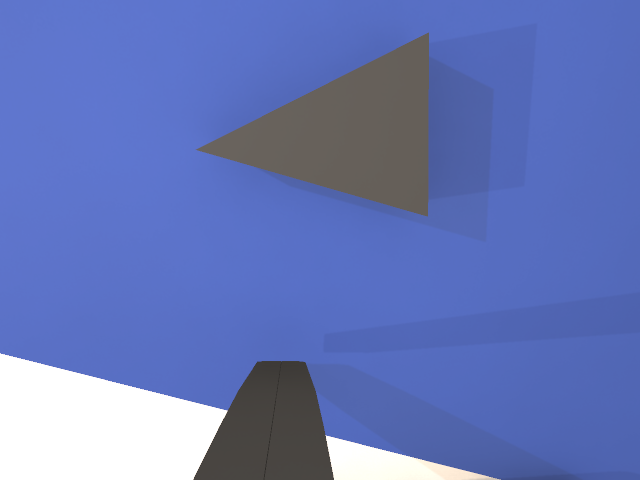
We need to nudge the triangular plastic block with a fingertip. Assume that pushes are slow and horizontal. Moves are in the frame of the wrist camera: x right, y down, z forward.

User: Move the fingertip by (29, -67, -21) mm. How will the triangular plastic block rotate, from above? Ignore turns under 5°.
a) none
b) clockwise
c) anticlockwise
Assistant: c
